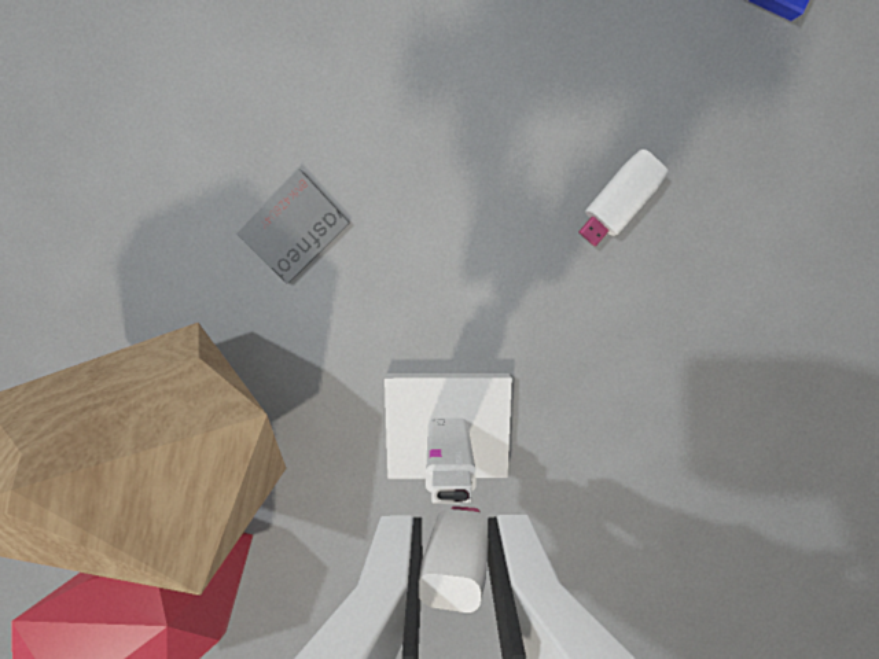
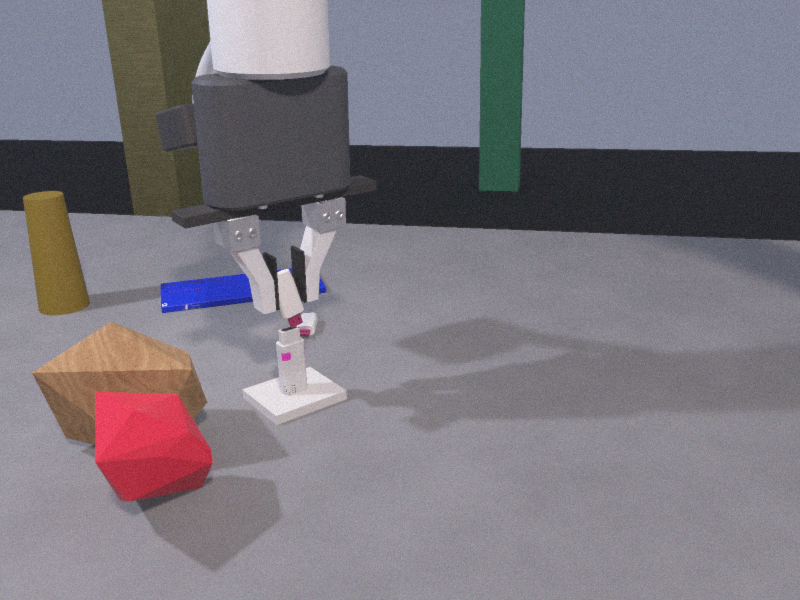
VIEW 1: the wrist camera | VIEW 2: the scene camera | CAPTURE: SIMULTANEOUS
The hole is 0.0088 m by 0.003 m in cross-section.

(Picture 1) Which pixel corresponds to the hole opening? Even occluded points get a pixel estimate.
[451, 495]
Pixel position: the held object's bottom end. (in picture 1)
[465, 510]
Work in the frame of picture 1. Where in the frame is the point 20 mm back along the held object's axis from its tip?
[456, 554]
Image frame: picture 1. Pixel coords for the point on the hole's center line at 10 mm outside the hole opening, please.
[453, 520]
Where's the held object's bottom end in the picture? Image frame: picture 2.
[296, 325]
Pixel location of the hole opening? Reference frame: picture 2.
[288, 328]
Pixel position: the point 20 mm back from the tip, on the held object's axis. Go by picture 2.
[285, 293]
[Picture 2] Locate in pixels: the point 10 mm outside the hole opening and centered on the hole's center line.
[287, 312]
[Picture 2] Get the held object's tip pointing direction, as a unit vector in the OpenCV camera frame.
[0.28, 0.91, 0.31]
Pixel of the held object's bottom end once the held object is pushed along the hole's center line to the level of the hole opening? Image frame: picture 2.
[297, 328]
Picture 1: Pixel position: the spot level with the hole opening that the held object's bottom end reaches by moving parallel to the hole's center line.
[465, 505]
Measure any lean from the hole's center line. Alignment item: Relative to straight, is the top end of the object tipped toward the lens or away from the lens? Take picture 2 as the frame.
The top end is tipped 5° away from the lens.
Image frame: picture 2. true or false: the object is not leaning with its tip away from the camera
true
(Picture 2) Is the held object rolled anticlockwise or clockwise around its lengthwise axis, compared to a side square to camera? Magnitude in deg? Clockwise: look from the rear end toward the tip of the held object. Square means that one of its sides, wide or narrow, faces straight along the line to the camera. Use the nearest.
Unclear from this view: probably between 8 degrees anticlockwise and 41 degrees anticlockwise. A closer look or another angle would help.
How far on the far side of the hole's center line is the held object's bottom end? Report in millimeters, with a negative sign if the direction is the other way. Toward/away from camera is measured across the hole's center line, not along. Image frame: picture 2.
-1
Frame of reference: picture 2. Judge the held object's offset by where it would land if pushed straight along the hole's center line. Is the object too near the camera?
Yes
